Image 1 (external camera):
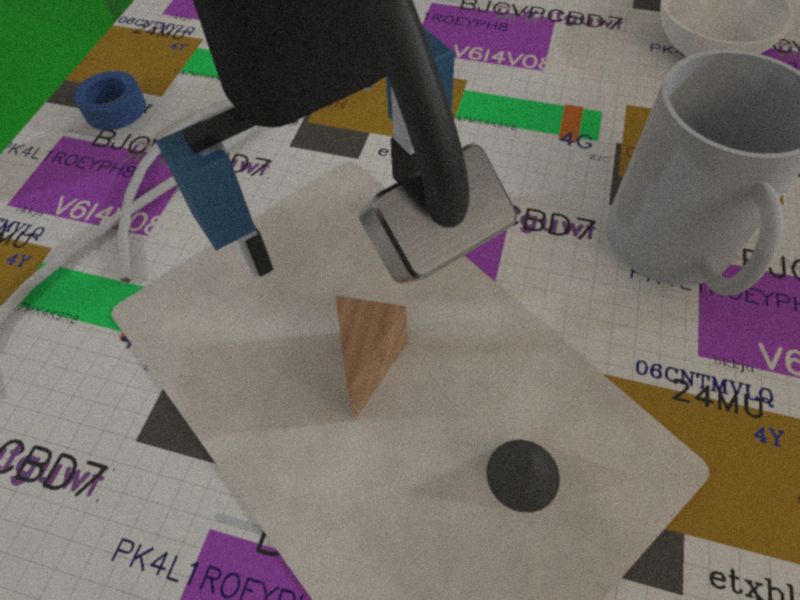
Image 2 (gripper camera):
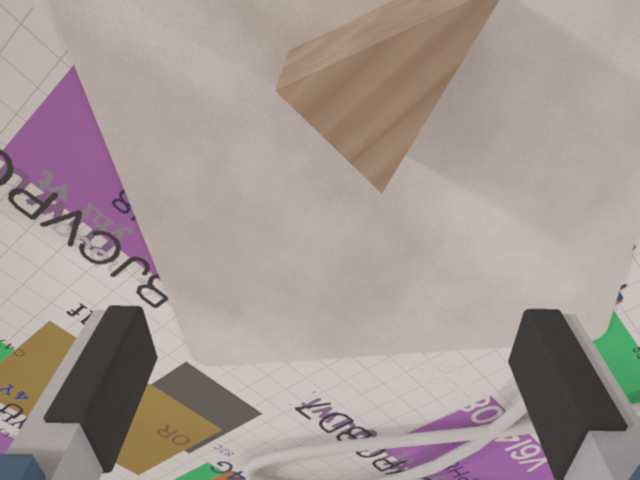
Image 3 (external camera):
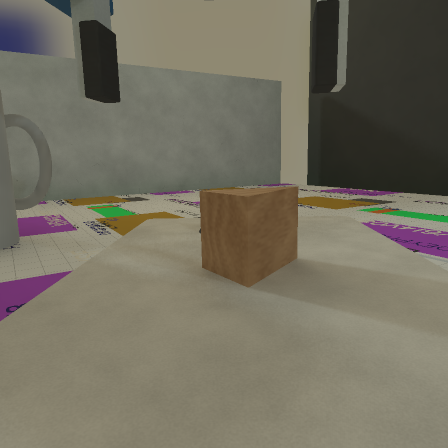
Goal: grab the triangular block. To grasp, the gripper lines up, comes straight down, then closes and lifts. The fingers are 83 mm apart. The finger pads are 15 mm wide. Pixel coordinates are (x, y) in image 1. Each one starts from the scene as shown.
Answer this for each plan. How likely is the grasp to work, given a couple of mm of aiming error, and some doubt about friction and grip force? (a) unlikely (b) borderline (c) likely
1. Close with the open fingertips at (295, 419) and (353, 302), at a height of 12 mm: b
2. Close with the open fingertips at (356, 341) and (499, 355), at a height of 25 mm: a
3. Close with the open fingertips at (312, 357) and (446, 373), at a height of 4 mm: c
